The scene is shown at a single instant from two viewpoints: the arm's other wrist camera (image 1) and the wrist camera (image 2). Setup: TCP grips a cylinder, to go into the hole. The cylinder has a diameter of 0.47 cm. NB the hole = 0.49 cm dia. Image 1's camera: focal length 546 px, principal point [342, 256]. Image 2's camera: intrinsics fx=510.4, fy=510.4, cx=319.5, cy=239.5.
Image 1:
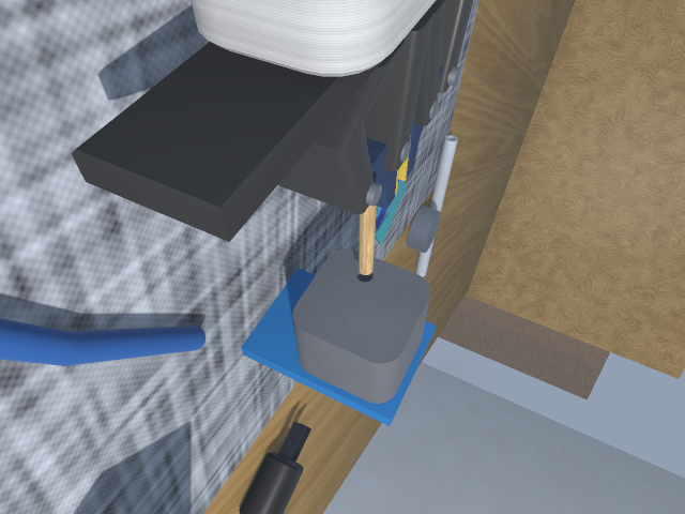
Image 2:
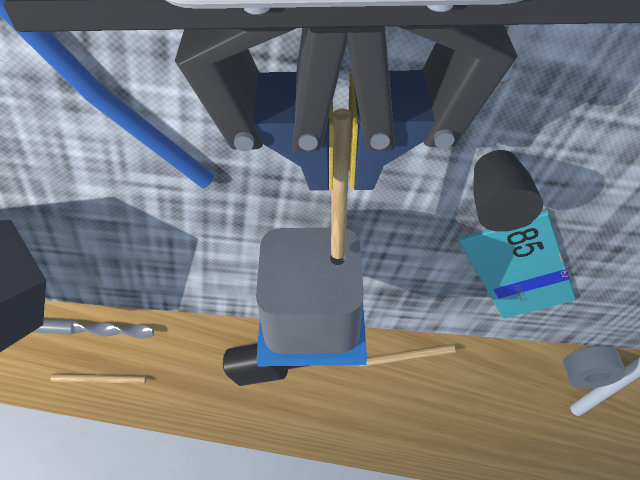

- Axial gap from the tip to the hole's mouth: 0.003 m
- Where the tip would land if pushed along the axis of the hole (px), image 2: [337, 258]
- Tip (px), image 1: [365, 269]
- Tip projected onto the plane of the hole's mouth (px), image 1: [365, 275]
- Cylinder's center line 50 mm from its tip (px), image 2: [341, 137]
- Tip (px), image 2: [338, 253]
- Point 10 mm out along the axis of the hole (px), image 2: [338, 240]
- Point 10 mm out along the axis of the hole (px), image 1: [365, 255]
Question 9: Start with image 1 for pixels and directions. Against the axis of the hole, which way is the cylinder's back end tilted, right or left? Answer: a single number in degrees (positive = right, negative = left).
0
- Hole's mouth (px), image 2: [337, 258]
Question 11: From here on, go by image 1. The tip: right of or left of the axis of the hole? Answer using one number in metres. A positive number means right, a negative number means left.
0.000
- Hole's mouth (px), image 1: [365, 275]
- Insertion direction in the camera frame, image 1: [0.01, 0.63, 0.78]
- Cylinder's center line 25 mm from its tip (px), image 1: [367, 215]
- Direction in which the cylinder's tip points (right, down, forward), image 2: [0.01, 0.63, 0.78]
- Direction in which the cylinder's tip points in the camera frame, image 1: [0.01, 0.63, 0.78]
